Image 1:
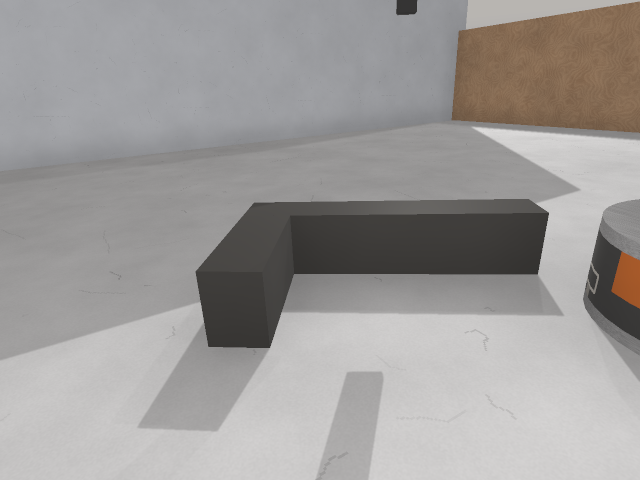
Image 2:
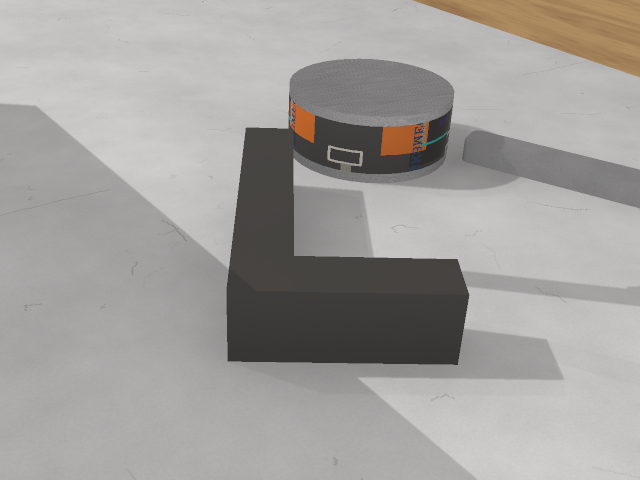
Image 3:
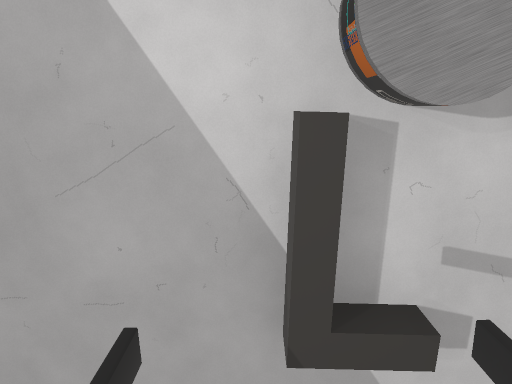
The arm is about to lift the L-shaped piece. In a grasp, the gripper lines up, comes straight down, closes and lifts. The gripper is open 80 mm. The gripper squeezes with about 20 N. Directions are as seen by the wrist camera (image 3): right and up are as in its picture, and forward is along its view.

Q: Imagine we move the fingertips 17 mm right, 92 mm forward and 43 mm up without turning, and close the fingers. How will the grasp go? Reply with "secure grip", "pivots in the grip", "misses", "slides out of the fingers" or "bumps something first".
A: secure grip
